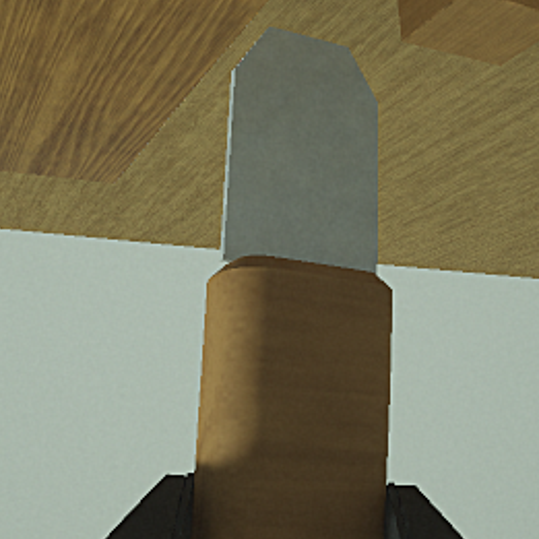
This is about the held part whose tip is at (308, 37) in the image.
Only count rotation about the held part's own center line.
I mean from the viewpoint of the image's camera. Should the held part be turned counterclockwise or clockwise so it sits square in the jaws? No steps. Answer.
counterclockwise
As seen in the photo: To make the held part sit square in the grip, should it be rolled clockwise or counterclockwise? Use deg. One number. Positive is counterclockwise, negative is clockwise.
24
